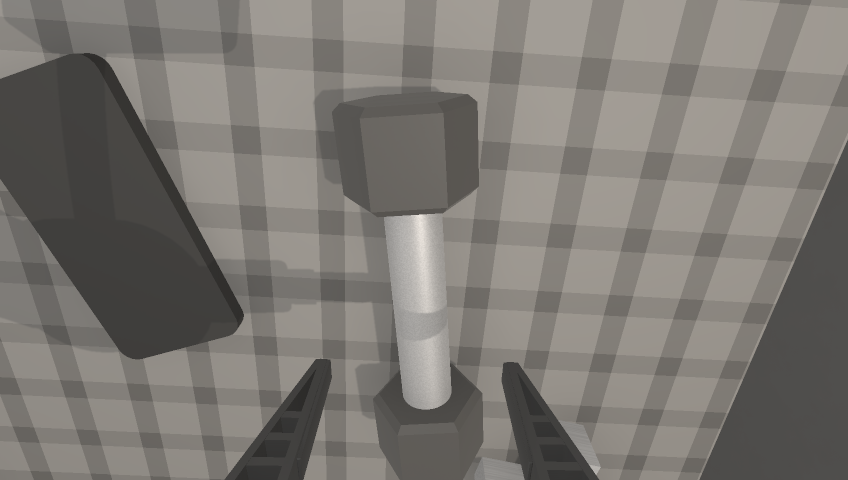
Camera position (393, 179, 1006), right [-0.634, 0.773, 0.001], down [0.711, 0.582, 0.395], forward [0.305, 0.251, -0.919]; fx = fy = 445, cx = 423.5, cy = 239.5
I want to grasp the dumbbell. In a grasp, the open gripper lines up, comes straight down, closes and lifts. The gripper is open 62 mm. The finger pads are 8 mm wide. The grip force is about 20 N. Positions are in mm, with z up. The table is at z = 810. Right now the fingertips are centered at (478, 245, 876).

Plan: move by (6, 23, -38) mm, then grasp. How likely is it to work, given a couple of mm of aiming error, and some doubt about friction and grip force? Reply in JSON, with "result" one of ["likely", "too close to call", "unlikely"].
{"result": "unlikely"}
